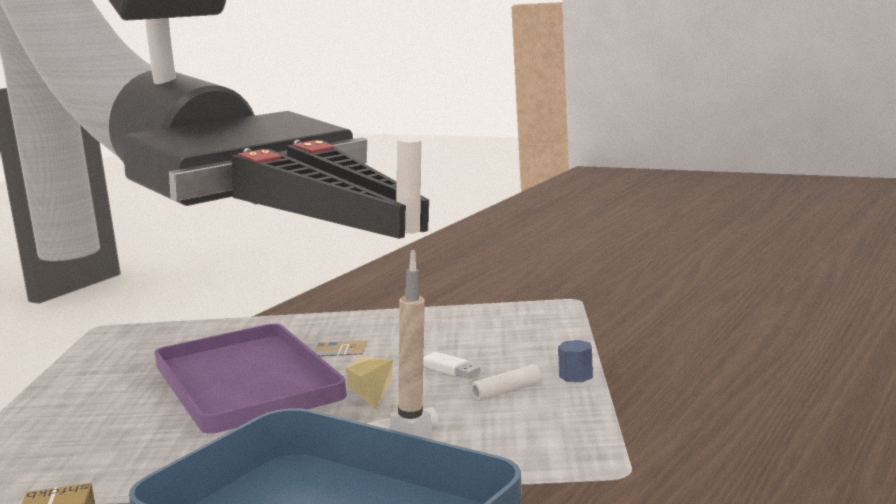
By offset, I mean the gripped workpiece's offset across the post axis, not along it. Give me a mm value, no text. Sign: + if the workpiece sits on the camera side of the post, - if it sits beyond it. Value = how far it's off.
3.0

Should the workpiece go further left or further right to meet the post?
right

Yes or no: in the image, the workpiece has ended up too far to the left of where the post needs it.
Yes

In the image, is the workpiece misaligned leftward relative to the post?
Yes
